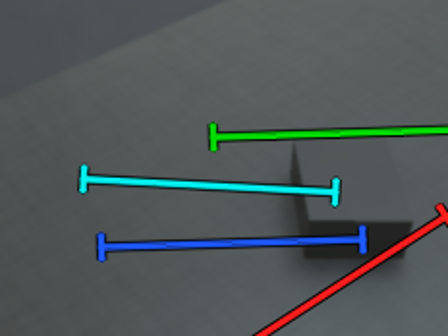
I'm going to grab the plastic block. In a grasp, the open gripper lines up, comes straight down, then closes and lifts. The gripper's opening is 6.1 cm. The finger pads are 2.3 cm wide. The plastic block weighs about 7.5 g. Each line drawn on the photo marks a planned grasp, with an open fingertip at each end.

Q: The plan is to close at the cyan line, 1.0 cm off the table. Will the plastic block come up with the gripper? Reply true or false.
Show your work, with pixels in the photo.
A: Open fingertips: (83, 179) and (335, 192)
Way in: a finger hits the plastic block at (371, 151).
Answer: false
